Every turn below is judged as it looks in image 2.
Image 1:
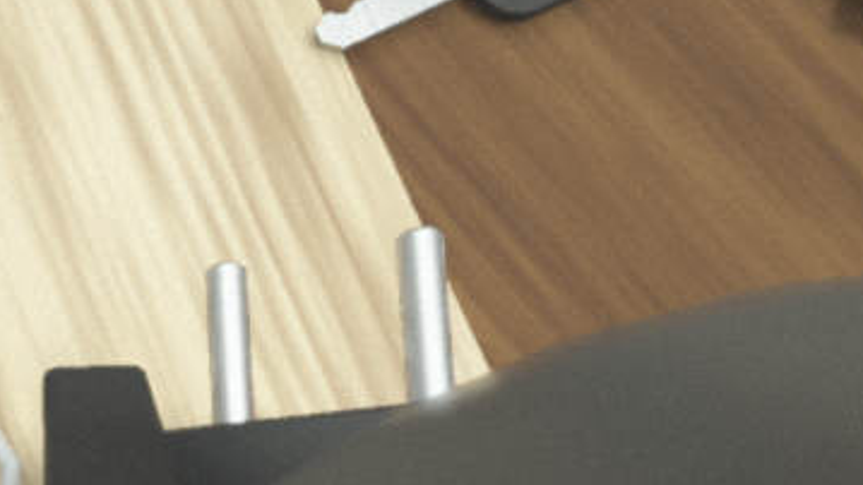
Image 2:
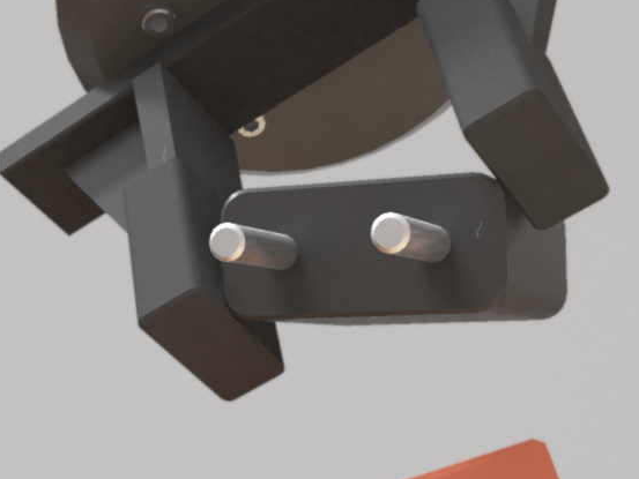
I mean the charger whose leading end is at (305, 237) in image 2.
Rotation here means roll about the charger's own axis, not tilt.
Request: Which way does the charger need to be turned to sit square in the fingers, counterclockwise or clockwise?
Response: Counterclockwise
